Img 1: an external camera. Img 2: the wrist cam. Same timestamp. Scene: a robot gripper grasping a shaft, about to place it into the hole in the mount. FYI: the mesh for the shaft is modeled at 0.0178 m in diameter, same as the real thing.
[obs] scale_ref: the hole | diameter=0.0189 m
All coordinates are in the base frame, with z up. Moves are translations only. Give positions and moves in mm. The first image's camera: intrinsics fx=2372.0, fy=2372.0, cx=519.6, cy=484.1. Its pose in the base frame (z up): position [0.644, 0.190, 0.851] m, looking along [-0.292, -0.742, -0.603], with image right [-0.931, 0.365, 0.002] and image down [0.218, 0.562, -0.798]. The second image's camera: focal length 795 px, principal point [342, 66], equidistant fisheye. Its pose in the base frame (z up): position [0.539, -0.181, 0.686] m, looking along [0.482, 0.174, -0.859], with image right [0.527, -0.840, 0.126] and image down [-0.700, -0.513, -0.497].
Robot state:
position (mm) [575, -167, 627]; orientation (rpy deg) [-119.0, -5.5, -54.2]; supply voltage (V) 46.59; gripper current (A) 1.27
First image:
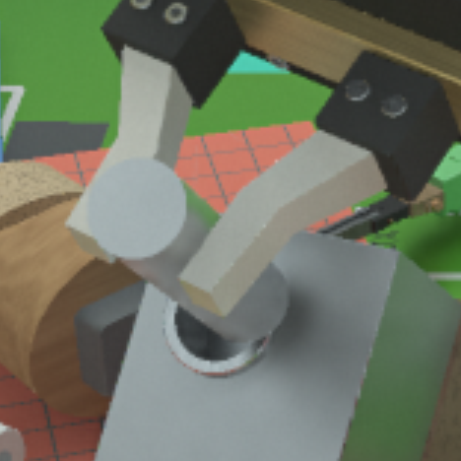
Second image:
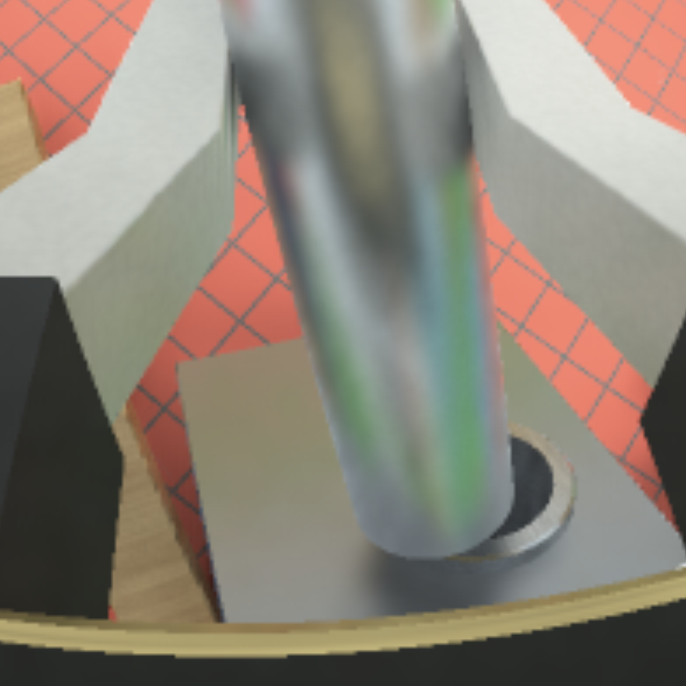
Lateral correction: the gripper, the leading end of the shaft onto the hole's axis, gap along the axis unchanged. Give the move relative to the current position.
[7, -3, -3]

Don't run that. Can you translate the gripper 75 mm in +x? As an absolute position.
[650, -167, 627]
